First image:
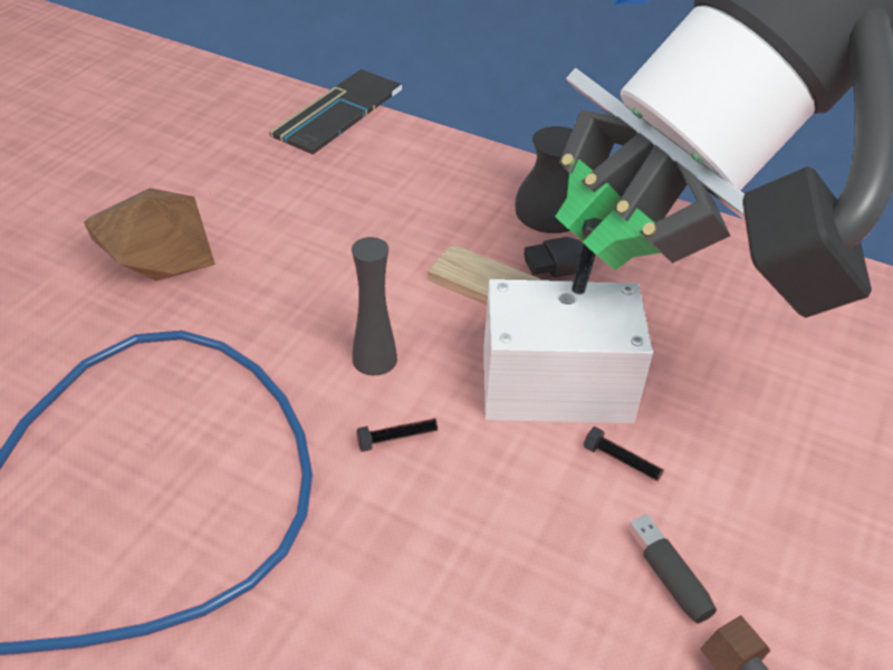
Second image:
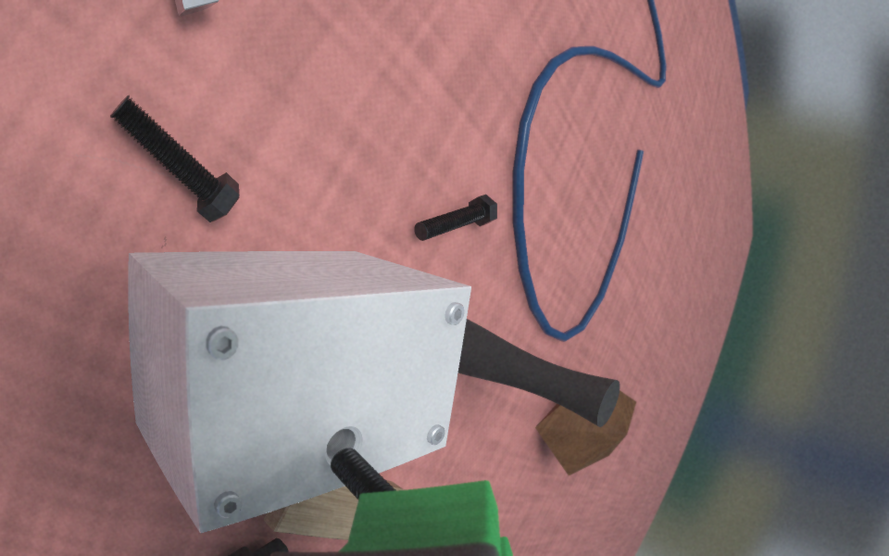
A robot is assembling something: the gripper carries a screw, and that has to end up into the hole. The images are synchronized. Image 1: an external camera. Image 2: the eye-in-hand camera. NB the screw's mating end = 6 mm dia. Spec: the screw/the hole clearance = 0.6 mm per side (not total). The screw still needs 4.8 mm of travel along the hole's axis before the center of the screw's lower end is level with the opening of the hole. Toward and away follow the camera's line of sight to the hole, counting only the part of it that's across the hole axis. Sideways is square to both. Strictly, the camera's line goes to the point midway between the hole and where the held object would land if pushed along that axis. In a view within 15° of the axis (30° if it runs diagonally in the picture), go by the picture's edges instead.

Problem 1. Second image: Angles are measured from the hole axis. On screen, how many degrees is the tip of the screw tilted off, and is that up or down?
6.9°, up
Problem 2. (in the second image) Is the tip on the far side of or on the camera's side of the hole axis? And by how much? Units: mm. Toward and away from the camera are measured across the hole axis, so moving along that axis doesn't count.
Camera's side, 3 mm
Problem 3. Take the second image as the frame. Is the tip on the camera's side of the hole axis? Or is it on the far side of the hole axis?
Camera's side
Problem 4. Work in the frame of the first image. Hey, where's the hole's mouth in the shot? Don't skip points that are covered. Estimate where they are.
(567, 297)
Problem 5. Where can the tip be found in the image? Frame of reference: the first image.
(578, 290)
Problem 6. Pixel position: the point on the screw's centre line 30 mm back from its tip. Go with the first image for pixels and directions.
(595, 230)
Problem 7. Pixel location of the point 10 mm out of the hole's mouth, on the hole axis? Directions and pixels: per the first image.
(570, 279)
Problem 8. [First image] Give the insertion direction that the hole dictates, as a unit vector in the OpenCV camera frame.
[-0.03, 0.70, 0.71]
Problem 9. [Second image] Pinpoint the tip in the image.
(343, 460)
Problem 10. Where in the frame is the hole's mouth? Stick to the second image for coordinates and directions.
(344, 447)
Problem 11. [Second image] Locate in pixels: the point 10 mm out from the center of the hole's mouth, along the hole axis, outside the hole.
(377, 471)
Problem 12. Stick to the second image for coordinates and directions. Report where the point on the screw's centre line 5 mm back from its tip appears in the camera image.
(358, 475)
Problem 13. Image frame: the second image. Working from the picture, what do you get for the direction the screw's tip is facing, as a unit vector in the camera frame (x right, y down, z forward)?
[-0.65, -0.29, 0.71]
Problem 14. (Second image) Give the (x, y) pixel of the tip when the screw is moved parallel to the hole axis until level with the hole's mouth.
(328, 448)
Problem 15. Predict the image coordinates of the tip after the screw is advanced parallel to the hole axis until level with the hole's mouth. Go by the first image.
(576, 298)
